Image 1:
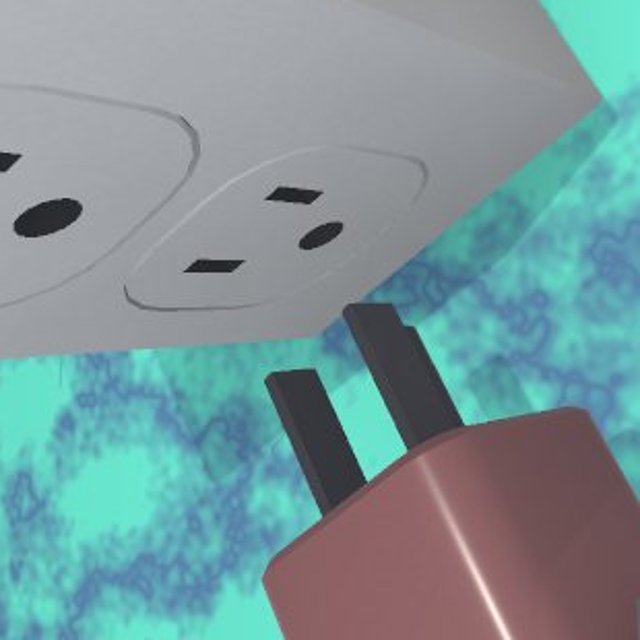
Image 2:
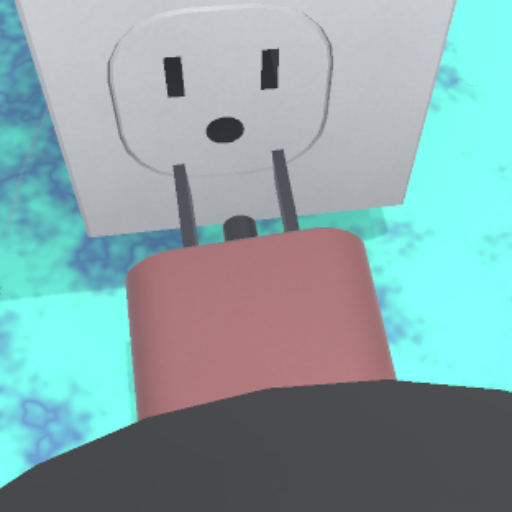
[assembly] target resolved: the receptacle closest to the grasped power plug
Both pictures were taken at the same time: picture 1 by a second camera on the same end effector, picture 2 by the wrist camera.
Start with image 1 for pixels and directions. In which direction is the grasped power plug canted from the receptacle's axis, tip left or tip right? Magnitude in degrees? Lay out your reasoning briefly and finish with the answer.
Tip at (359, 336)
30 mm back along its center line: (486, 600)
If it were straight, that would be at (494, 596)
The difference has a component of 8.7 px left
At about 10.6 px/mm, that's 8.7 / 10.6 = 0.8 mm
Its back end leans asin(0.8 / 30) = 2° that way, so its tip points right
Final answer: Right, 2°
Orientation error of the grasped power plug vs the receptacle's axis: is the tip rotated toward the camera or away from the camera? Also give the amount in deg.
Away, 2°
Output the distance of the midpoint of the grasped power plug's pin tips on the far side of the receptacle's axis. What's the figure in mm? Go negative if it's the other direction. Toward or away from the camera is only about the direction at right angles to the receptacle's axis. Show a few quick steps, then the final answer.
Image 1: tip at (359, 336), receptacle at (286, 233)
Image 2: tip at (234, 196), receptacle at (223, 101)
Let g be the gap along the axis, d the offset away from image 1's camera, and s the offset to the right in image 1
s ≈ 1.9 mm
In image 1 it looks 13.5 mm out along the axis: 0.92 g + 0.4 d = 13.5
In image 2 it looks -0.6 mm across the axis (right is positive): -0.61 d + 0.79 s = -0.6
Solving: g = 13.2 mm, d = 3.4 mm
Final answer: 3.4
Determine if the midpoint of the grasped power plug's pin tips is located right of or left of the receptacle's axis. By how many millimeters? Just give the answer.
Right, 1.9 mm
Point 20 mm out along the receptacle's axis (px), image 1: (368, 393)
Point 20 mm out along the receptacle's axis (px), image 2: (243, 220)
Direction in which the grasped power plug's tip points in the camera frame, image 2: [-0.17, -0.89, 0.43]
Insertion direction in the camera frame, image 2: [-0.17, -0.91, 0.39]
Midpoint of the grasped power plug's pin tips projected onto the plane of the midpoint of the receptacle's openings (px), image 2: (222, 121)
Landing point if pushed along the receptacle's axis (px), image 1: (308, 236)
